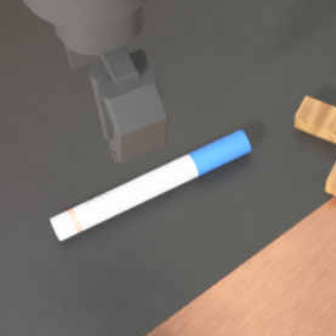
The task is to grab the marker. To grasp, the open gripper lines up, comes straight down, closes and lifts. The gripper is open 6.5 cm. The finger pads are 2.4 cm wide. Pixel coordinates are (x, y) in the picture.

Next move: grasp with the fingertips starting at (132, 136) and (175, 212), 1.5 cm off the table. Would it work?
No.
